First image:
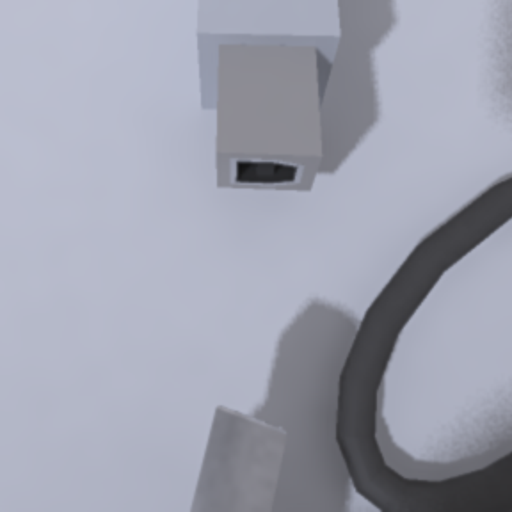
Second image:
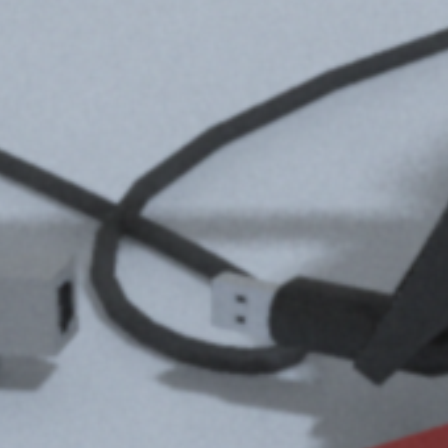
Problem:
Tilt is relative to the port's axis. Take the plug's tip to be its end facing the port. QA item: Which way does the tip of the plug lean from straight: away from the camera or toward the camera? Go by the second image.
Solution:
The tip leans 13° away from the camera.

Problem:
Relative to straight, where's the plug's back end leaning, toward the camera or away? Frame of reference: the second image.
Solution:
It's leaning toward the camera.

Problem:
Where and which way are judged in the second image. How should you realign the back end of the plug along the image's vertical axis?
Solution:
Tilt it up

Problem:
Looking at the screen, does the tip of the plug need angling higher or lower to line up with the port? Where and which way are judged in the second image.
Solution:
Lower

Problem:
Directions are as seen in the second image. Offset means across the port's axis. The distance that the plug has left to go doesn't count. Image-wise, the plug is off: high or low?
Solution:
High

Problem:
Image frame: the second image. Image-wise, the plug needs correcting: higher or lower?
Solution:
Lower

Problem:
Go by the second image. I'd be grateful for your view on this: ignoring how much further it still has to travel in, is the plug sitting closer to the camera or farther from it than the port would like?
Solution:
closer

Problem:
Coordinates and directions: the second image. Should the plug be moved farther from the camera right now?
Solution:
Yes

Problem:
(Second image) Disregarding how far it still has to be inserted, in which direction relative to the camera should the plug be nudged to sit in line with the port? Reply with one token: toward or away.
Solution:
away
